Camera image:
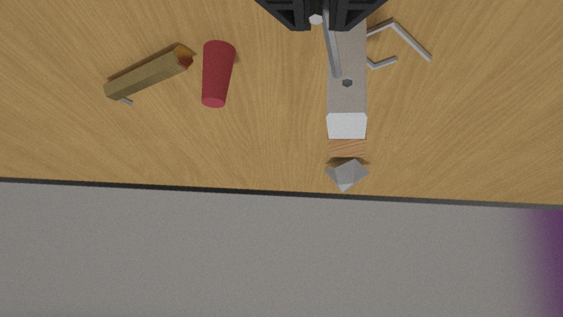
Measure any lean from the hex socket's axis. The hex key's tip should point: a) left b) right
a
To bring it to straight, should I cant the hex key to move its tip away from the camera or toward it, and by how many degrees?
Tip away from the camera, 6°
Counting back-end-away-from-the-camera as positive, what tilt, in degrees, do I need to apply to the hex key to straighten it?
-6 degrees
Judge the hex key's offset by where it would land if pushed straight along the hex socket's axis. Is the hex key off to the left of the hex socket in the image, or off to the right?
It's off to the left.
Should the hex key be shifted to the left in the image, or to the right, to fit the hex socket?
It should be shifted to the right.
